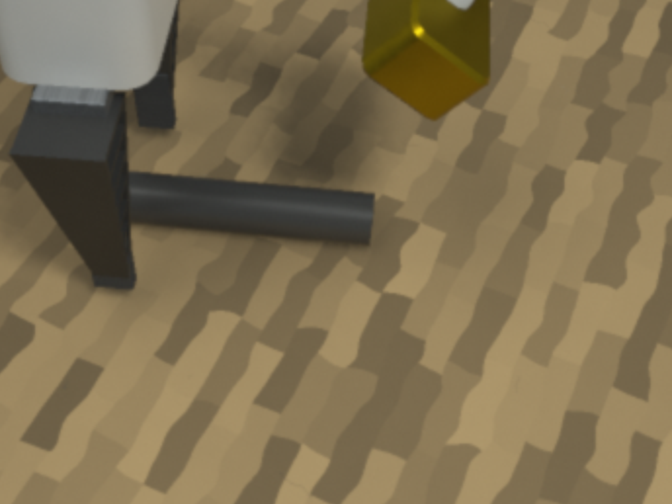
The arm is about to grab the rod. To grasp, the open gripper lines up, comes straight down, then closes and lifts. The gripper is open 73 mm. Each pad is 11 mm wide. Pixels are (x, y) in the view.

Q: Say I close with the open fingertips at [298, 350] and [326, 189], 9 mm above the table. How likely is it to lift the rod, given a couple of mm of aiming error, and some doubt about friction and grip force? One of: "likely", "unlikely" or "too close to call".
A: too close to call
